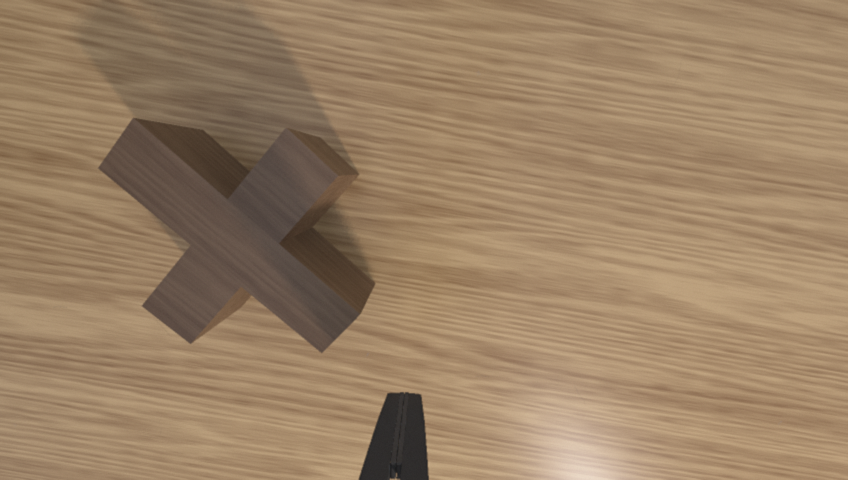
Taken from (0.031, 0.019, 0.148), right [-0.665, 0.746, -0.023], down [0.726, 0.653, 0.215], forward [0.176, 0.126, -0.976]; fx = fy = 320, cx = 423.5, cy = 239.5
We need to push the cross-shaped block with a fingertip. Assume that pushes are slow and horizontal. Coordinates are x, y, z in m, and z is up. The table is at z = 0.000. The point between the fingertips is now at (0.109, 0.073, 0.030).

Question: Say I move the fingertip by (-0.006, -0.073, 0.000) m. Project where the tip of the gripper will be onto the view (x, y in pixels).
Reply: (275, 277)

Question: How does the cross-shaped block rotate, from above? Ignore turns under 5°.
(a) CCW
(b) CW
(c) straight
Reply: c

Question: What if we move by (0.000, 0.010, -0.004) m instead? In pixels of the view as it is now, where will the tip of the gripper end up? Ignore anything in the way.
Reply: (422, 405)
